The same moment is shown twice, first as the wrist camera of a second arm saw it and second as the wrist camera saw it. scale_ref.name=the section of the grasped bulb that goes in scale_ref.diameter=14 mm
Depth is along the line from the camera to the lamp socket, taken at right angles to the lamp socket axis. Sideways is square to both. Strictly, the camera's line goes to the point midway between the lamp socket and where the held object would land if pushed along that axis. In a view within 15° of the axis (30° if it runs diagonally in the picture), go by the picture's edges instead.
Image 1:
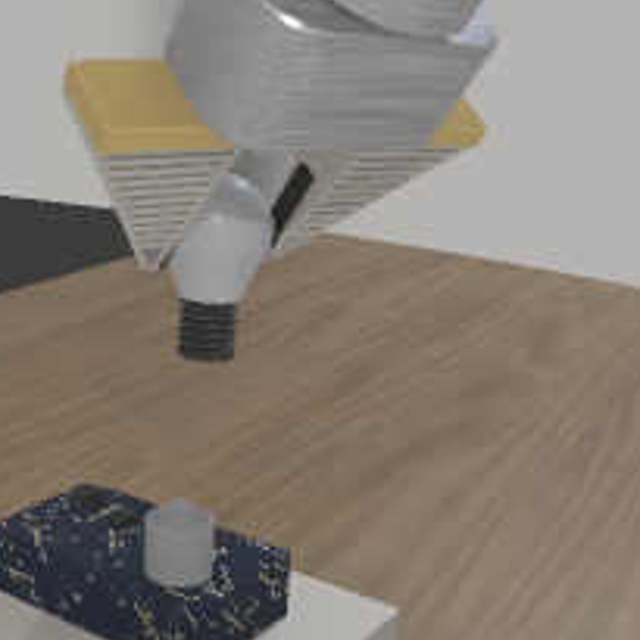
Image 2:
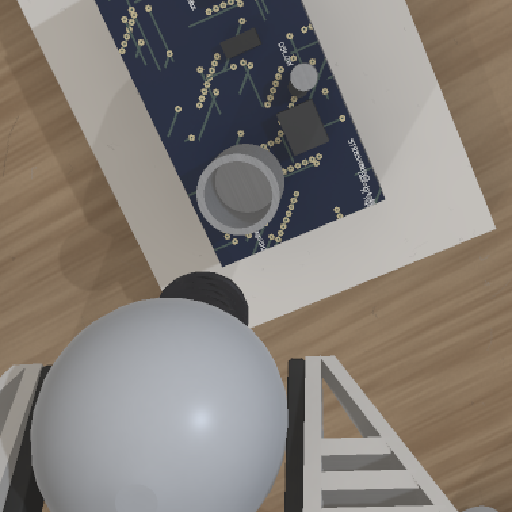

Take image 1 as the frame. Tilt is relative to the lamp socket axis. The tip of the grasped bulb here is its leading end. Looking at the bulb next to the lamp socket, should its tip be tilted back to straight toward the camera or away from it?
Its tip should be tilted back away from the camera.

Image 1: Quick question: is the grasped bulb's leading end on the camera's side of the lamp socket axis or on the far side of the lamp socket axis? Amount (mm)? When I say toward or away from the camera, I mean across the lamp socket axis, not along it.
camera's side, 6.5 mm

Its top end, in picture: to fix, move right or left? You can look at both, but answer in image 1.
left

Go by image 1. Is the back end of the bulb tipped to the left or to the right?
right

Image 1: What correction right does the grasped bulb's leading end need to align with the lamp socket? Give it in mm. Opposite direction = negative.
-4.8

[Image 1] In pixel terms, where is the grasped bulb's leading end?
(205, 354)

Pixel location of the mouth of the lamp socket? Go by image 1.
(180, 518)

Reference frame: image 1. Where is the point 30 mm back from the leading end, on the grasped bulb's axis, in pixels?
(215, 228)

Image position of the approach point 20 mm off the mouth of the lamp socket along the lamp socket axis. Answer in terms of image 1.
(182, 445)

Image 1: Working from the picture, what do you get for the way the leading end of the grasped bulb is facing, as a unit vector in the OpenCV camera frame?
[-0.08, 0.93, 0.37]

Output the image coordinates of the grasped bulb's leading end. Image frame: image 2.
(203, 313)

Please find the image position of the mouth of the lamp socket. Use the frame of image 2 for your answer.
(238, 195)

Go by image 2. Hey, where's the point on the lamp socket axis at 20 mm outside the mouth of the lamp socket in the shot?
(223, 218)

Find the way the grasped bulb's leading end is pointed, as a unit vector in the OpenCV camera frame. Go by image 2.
[-0.04, -0.19, 0.98]

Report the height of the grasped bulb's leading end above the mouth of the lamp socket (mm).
45.7 mm

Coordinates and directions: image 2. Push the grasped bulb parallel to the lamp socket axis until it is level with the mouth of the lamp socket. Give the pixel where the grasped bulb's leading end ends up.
(243, 231)

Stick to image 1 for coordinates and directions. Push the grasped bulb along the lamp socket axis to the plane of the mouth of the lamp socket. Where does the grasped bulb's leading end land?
(198, 530)

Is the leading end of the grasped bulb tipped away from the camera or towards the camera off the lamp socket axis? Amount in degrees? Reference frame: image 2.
away, 1 degree

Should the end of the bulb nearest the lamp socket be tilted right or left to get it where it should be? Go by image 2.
right

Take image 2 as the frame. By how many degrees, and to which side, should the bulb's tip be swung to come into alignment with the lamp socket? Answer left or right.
2 degrees, right
